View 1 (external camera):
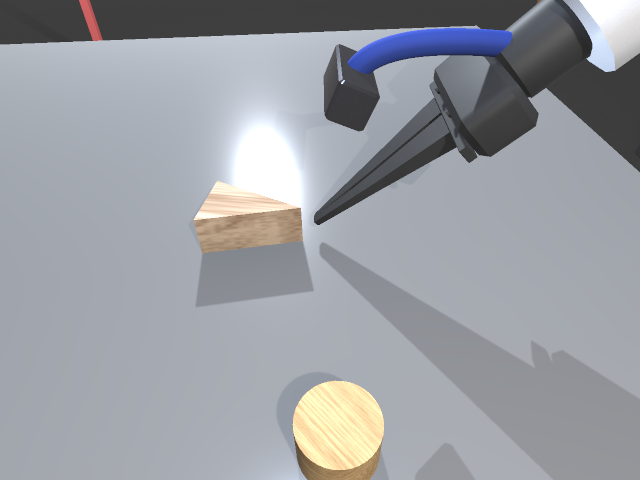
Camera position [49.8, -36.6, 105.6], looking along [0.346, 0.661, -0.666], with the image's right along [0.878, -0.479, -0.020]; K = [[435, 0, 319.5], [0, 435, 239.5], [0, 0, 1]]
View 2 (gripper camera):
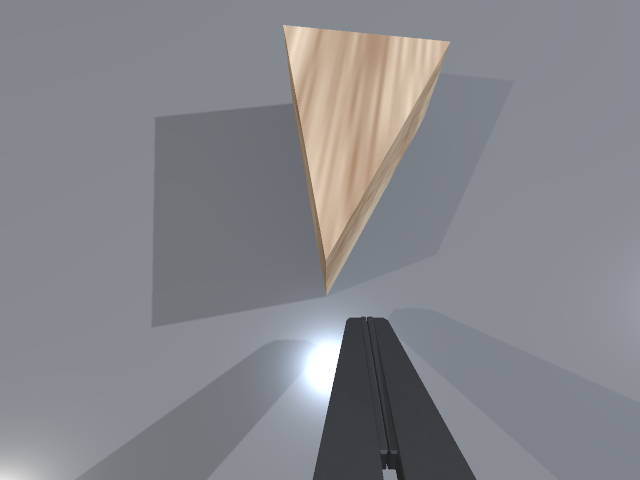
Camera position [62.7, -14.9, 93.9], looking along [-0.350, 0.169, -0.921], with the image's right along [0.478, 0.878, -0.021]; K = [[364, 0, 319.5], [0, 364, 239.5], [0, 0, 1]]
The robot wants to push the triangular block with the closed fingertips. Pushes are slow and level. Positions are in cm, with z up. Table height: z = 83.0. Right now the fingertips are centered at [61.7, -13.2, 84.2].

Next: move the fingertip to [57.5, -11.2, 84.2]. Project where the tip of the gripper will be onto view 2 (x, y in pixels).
[350, 172]

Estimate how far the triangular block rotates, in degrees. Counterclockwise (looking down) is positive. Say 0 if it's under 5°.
-24

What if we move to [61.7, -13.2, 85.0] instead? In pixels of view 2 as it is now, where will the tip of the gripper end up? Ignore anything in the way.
[369, 317]

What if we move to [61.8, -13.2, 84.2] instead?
[368, 326]

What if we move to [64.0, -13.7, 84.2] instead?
[398, 419]

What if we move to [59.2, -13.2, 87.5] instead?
[318, 188]
